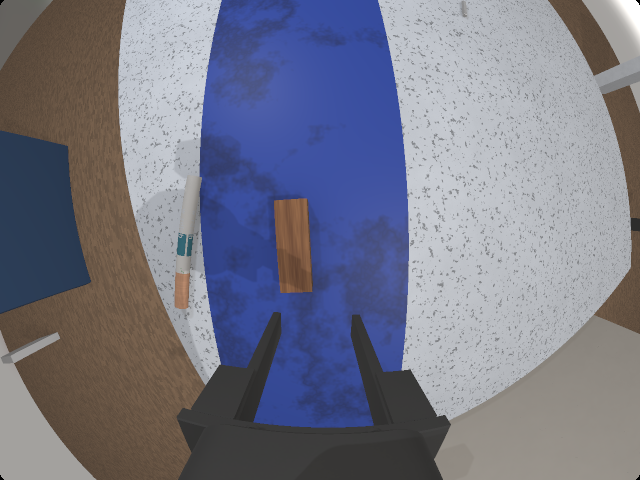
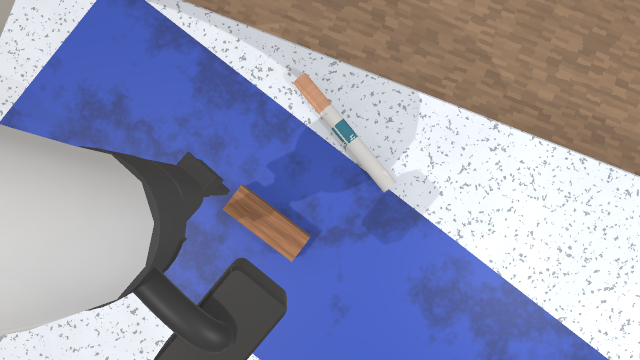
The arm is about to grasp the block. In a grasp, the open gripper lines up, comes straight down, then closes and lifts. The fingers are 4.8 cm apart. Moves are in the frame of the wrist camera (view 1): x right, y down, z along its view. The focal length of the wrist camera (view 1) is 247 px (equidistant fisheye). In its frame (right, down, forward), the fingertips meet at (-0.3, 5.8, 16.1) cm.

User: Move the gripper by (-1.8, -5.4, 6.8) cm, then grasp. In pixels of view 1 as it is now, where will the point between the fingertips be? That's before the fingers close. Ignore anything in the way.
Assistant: (297, 244)

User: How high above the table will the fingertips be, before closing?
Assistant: 0.9 cm

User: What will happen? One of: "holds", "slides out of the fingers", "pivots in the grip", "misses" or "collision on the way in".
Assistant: holds

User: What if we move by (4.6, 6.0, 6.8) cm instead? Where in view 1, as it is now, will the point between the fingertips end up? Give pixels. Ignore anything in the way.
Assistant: (363, 356)
